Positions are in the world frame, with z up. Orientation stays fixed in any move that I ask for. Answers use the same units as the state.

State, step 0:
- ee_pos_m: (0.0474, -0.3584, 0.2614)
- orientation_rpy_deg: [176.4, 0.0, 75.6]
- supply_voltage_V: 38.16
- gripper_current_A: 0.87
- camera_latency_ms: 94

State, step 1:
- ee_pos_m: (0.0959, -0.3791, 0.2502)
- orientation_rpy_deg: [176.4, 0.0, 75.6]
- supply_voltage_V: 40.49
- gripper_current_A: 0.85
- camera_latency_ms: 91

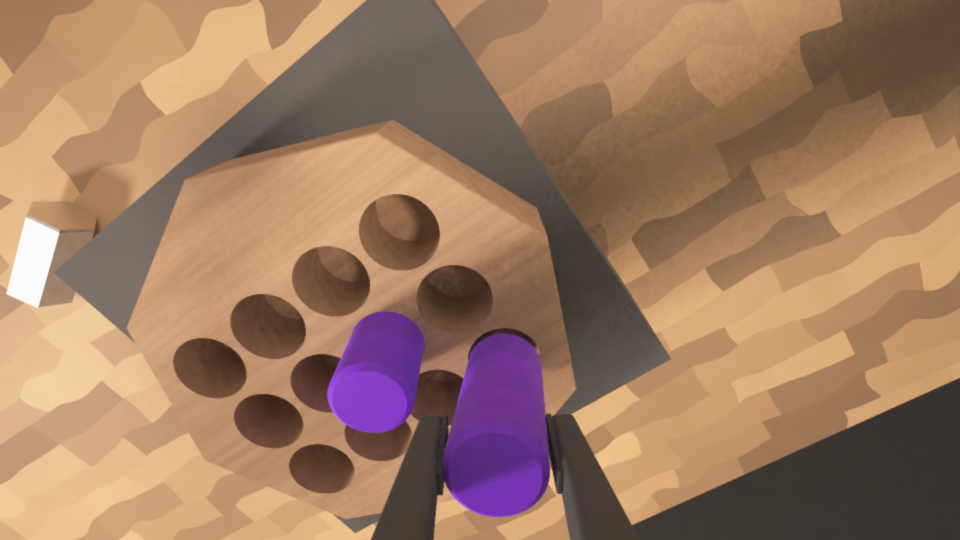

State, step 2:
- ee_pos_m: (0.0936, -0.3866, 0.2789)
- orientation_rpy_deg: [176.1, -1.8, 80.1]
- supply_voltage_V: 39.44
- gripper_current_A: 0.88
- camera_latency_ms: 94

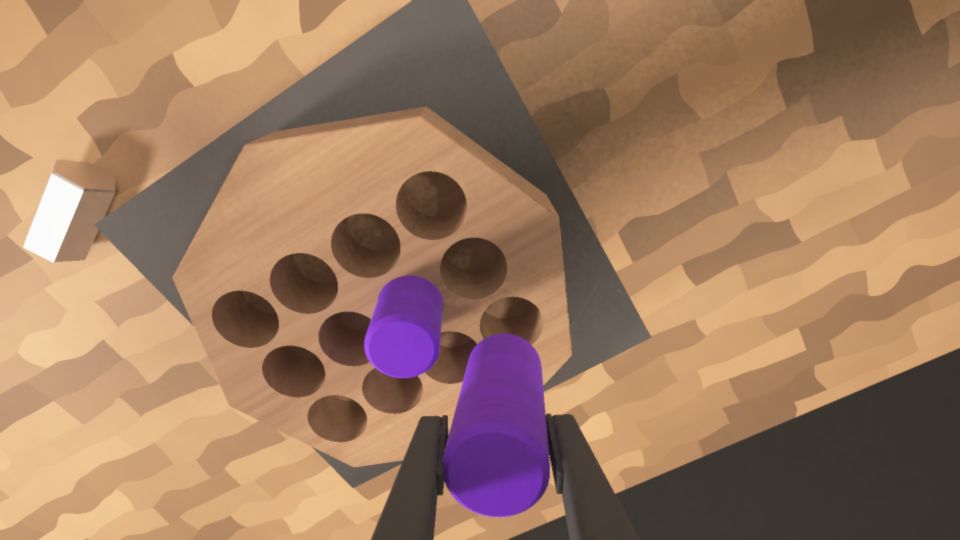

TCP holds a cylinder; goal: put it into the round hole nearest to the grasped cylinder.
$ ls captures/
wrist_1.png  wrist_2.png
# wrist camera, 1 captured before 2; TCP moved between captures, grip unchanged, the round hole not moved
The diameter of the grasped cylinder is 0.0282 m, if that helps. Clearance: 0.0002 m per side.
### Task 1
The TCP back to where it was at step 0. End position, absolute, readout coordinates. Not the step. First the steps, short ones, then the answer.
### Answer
Now at (0.0936, -0.3866, 0.2789)
Move by (-0.0462, 0.0282, -0.0175)
x: 0.0936 - 0.0462 = 0.0474
y: -0.3866 + 0.0282 = -0.3584
z: 0.2789 - 0.0175 = 0.2614
Final answer: (0.0474, -0.3584, 0.2614)

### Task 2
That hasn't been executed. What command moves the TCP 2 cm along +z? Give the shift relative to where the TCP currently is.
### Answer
(0.0000, 0.0000, 0.0200)
